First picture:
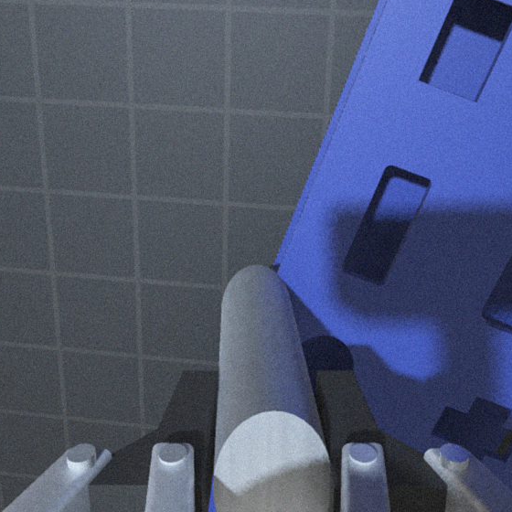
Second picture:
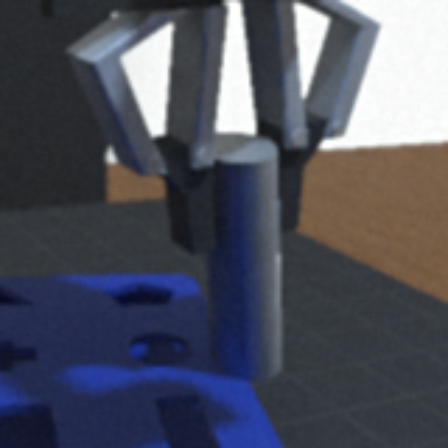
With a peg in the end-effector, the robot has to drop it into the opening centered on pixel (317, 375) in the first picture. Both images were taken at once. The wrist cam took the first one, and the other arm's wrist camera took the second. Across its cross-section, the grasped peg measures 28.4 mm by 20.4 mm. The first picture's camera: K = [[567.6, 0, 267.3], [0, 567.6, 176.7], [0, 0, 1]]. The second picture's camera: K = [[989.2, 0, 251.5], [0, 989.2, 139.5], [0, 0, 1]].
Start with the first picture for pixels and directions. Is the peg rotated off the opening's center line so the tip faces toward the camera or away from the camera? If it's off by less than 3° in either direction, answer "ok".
Away

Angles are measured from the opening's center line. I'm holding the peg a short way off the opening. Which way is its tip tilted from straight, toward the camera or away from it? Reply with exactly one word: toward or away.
away

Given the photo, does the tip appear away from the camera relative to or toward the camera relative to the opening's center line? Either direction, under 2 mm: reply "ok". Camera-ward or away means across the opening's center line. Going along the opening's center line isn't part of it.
Toward

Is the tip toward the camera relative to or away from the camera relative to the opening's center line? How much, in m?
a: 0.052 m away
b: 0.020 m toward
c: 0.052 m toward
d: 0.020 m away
b

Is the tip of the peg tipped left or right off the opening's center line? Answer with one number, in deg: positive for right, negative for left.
-9

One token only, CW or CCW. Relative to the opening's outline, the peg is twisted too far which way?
CCW

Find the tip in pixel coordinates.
x=256, y=310

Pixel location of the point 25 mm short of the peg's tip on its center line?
x=260, y=352

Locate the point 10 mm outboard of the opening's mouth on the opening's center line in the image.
x=316, y=396

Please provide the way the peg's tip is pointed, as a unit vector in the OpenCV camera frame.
[-0.06, -0.19, 0.98]

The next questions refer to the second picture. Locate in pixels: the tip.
x=245, y=357

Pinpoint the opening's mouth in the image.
x=160, y=349

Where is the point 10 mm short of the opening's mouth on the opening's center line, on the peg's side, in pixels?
x=161, y=319

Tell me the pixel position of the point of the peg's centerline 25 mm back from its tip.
x=242, y=287

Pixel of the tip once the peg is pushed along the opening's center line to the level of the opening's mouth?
x=244, y=364

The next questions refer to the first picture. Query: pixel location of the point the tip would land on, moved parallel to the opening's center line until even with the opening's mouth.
x=257, y=306
